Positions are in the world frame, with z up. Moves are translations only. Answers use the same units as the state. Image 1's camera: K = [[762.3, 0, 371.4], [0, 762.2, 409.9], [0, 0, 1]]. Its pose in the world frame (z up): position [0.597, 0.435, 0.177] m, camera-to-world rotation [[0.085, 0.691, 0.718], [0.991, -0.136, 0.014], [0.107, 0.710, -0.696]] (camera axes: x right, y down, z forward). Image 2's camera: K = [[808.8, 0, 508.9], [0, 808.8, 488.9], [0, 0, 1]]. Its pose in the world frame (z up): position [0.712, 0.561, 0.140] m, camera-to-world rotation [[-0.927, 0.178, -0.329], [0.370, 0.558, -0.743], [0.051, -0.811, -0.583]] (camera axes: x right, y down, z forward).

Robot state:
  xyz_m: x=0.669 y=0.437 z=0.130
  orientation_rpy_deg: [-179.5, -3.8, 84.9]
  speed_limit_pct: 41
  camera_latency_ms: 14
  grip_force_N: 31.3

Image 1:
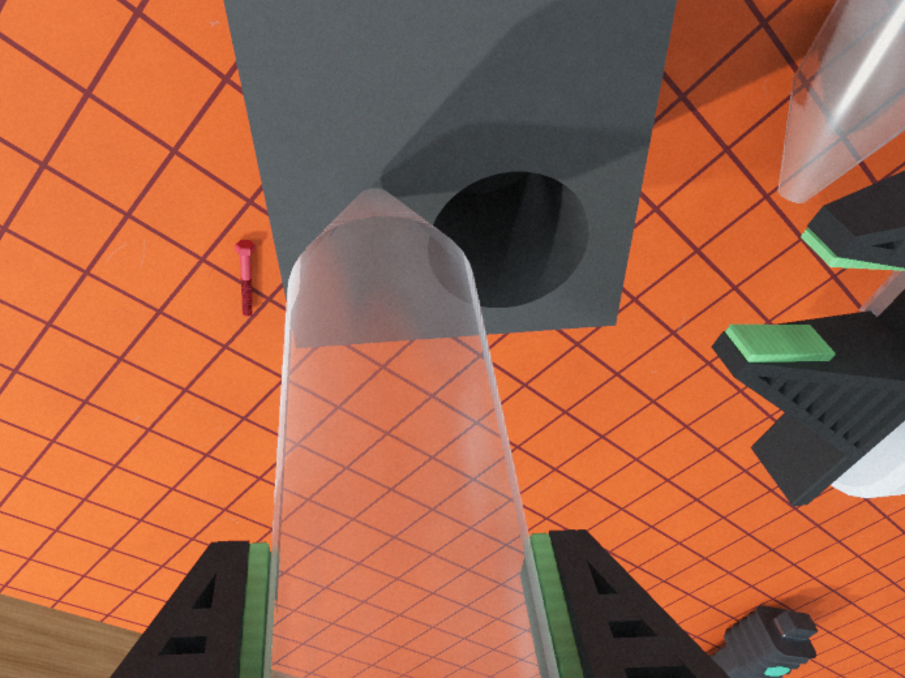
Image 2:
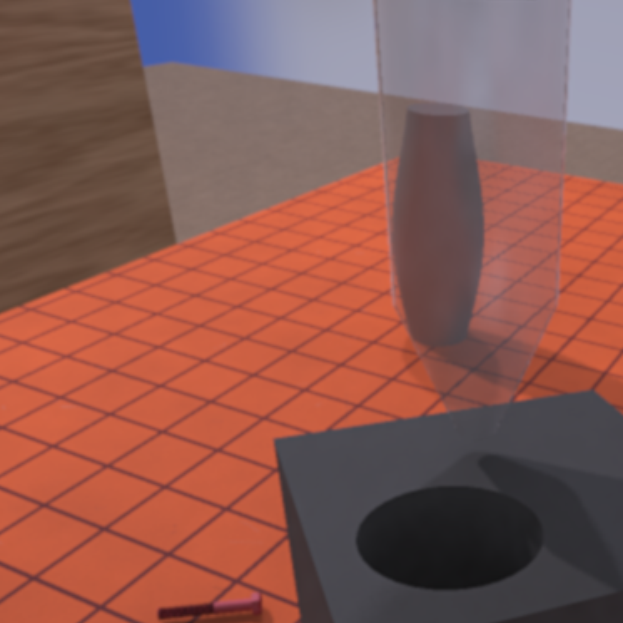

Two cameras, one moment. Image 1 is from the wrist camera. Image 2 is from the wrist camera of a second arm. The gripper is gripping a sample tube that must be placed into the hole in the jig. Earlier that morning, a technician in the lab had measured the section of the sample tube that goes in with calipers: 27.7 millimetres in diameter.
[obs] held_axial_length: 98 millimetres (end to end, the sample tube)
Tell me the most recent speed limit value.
41%

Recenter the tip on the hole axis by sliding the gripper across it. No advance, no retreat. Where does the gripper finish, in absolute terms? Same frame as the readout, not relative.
x=0.682 y=0.461 z=0.132

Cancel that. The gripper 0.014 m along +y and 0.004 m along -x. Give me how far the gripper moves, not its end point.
x=-0.004 y=0.014 z=0.000
